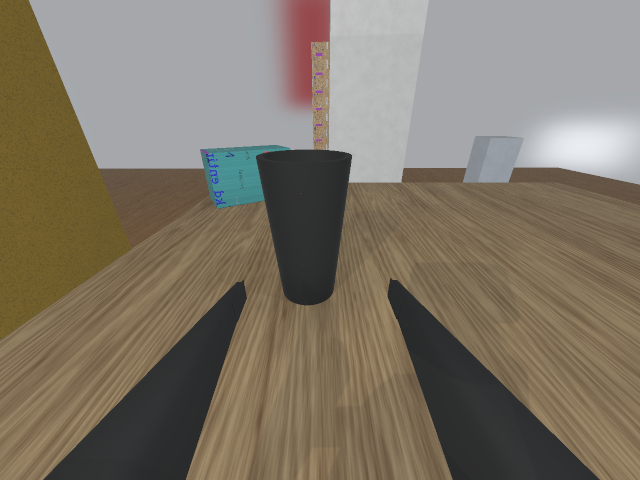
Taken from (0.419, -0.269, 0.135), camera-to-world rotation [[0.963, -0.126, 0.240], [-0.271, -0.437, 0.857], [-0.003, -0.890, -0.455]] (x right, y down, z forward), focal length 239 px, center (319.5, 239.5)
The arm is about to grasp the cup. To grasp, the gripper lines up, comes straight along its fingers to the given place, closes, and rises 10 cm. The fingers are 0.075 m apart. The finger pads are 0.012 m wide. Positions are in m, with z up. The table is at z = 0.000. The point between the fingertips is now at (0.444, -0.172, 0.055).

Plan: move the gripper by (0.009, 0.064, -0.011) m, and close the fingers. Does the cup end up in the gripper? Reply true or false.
true

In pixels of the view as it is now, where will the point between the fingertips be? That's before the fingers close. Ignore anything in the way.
(306, 247)

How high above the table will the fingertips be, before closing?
0.045 m
